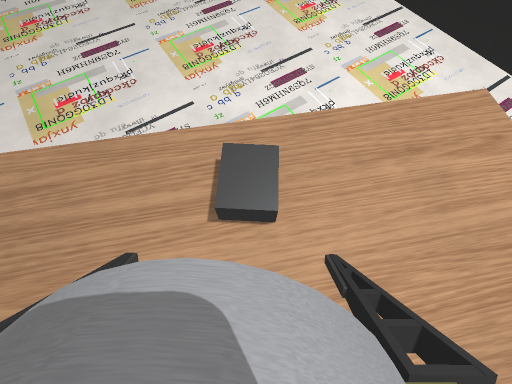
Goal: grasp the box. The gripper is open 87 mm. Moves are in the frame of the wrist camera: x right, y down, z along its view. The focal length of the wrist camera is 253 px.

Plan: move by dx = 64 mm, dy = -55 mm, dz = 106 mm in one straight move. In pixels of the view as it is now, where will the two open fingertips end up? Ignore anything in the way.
(266, 164) and (364, 165)

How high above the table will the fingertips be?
21 mm

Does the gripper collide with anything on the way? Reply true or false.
true

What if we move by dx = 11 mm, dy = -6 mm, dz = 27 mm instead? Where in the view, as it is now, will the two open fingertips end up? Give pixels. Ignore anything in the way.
(180, 233) and (331, 235)

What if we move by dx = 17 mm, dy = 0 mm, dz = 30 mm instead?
(190, 243) and (339, 245)
